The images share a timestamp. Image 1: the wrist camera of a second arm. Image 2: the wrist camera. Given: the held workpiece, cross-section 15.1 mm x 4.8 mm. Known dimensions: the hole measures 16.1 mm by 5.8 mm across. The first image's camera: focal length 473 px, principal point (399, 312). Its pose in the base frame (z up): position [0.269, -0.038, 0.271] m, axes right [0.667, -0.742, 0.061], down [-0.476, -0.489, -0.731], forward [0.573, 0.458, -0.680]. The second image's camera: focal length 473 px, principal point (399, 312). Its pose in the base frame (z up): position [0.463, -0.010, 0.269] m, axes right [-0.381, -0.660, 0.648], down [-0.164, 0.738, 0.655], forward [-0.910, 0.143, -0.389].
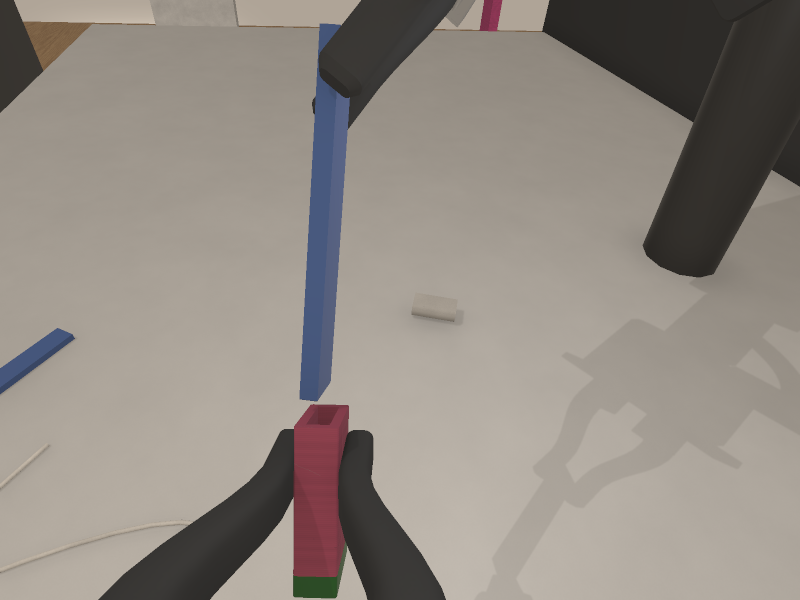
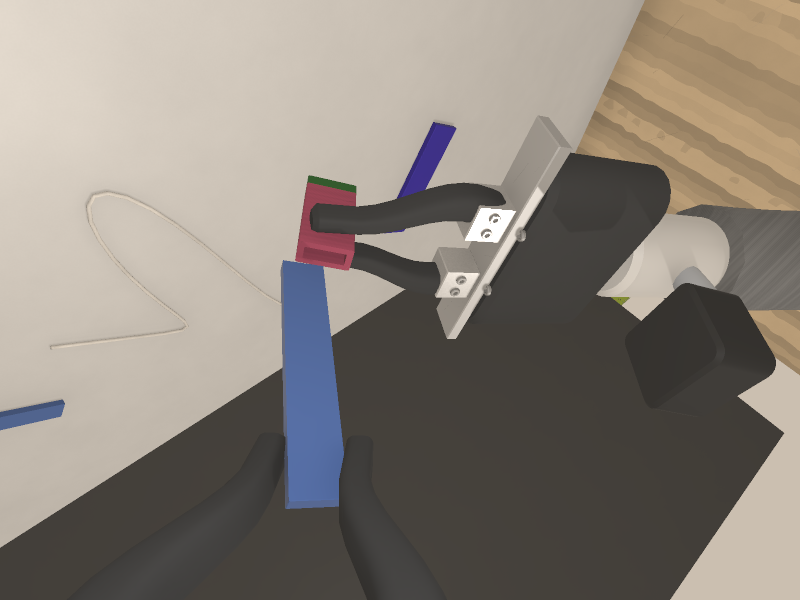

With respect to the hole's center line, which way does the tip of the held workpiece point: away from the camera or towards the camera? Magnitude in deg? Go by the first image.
Away, 8°
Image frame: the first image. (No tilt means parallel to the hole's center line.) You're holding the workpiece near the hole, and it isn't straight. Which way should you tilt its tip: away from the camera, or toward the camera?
toward
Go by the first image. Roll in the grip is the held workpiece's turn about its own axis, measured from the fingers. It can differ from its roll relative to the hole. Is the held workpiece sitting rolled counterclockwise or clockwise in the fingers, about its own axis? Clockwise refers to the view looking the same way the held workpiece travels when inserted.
Clockwise
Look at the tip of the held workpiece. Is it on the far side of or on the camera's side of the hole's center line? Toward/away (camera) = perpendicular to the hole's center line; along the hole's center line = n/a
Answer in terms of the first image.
Far side
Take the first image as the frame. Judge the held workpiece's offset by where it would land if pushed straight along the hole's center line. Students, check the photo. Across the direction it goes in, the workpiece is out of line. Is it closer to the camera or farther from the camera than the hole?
Farther
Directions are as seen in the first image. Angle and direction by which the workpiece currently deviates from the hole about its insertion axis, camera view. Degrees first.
4° clockwise
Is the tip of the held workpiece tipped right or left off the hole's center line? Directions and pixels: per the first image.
Left
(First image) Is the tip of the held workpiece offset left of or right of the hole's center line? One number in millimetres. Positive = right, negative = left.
-2
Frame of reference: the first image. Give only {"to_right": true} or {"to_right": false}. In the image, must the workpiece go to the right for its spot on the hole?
{"to_right": true}
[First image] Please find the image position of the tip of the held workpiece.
(315, 390)
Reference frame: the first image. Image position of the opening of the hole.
(323, 415)
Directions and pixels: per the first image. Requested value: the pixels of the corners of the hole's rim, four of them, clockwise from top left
(318, 406), (339, 407), (329, 424), (305, 424)
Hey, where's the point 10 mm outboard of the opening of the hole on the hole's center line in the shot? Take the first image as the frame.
(324, 377)
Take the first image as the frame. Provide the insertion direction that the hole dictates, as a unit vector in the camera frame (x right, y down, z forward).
[-0.02, 1.00, 0.07]
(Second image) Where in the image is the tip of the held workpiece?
(302, 267)
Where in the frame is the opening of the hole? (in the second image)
(324, 256)
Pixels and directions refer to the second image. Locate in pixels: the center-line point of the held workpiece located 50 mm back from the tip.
(309, 376)
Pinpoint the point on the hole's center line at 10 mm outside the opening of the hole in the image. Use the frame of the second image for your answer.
(322, 274)
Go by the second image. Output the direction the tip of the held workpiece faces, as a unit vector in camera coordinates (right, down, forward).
[-0.18, -0.73, 0.66]
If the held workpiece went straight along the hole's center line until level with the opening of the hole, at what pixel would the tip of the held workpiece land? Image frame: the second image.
(303, 259)
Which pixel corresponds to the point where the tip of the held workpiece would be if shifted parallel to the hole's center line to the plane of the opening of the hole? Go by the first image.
(315, 407)
